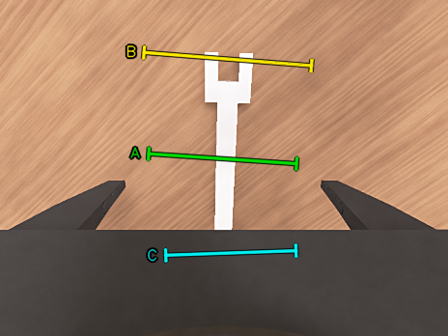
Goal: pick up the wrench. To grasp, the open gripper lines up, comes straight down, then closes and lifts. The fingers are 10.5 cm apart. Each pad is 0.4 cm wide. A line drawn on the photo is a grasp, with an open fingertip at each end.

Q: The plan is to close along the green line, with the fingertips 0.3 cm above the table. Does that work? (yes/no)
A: yes
